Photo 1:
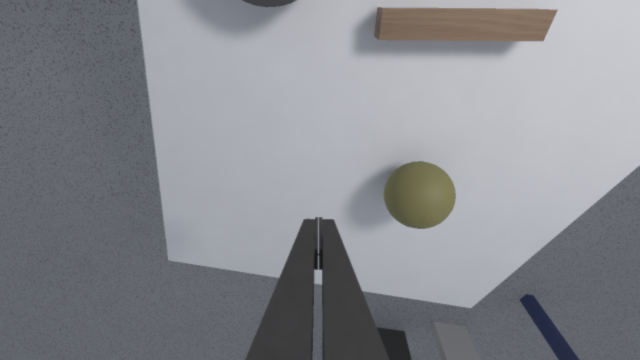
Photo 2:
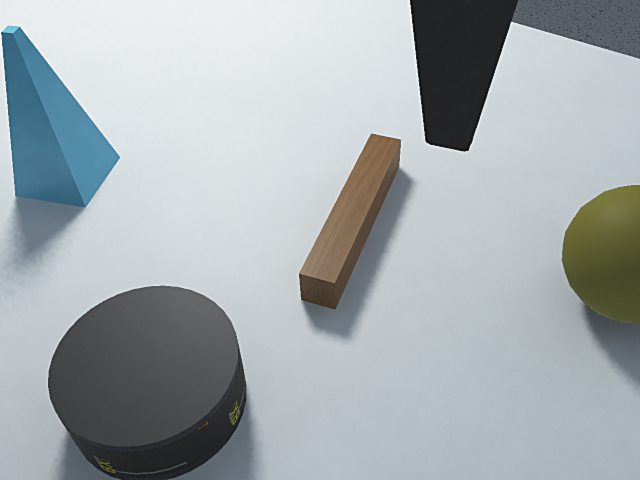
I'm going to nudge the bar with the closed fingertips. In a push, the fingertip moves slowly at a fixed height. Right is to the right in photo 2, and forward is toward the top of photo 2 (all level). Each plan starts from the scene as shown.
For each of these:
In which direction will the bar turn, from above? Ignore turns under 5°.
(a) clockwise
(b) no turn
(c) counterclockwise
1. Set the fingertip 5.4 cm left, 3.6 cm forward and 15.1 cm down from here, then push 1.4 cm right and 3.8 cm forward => b
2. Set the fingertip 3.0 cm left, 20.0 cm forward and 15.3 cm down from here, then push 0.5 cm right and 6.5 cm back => a
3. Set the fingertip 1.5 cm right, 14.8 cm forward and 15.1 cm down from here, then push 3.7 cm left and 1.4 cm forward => c
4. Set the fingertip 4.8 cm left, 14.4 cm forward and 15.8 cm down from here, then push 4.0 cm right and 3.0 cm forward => a
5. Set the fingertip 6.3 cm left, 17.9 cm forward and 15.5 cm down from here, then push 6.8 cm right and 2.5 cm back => a
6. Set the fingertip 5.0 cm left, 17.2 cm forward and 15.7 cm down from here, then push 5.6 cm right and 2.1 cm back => a
